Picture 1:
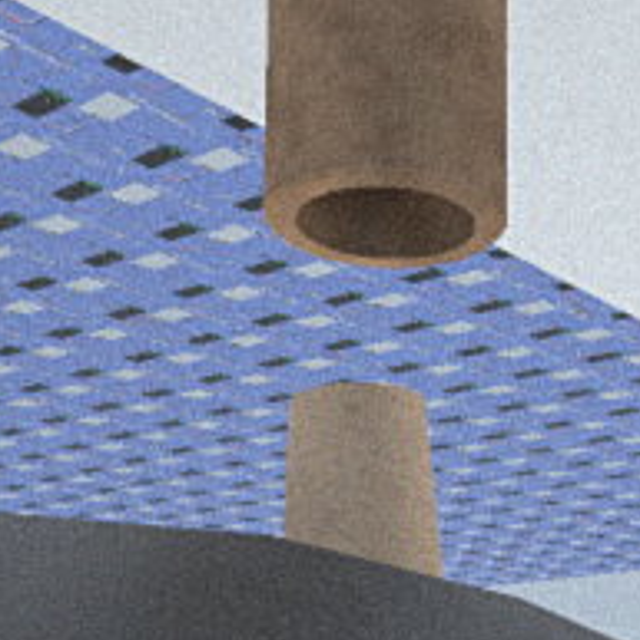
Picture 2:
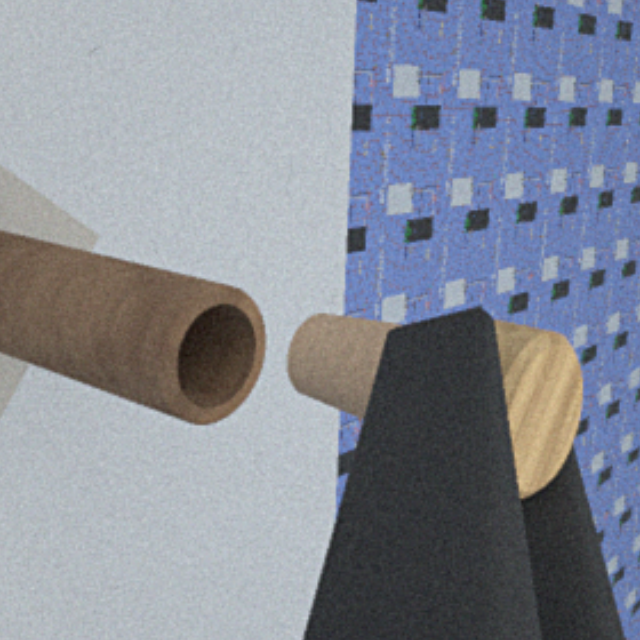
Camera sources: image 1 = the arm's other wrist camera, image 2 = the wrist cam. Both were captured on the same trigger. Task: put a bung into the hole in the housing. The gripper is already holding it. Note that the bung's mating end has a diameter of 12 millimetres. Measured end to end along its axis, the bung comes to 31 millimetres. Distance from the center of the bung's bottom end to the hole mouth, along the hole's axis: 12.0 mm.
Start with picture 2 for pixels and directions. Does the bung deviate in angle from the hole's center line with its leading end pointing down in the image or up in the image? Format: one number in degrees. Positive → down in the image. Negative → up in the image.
0
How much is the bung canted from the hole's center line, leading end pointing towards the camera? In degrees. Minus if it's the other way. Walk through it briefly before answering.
Leading end at [316, 354]
30 mm back along its center line: [539, 415]
If it were straight, that would be at [544, 418]
The difference has a component of 5.2 px towards the camera
At about 4.32 px/mm, that's 5.2 / 4.32 = 1.2 mm
Its tail end leans asin(1.2 / 30) = 2° that way, so its leading end points away from the camera
Answer: -2
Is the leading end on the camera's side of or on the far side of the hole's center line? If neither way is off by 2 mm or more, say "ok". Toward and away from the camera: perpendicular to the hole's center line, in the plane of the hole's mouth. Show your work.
Picture 2: leading end at [316, 354], hole at [218, 356]
Picture 1: leading end at [357, 402], hole at [386, 225]
Let g be the gap along the axis, d the offset away from picture 2's camera, and s the offset downward in picture 2
s ≈ -3.5 mm
In picture 2 it looks 10.8 mm out along the axis: 0.72 g + 0.7 d + 0.01 s = 10.8
In picture 1 it looks -1.9 mm across the axis (right is positive): -0.94 d - 0.34 s = -1.9
Solving: g = 11.9 mm, d = 3.3 mm
Answer: Far side
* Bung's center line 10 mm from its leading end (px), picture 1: [361, 534]
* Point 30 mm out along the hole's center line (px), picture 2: [419, 417]
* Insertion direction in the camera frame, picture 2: [-0.79, -0.19, 0.58]
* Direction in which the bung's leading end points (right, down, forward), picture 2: [-0.77, -0.18, 0.61]
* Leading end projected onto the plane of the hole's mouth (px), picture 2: [244, 334]
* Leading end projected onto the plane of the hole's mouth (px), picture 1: [360, 247]
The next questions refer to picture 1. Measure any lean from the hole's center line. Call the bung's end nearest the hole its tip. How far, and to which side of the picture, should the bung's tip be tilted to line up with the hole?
2° to the right
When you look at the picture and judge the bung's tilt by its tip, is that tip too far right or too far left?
The tip is too far left.
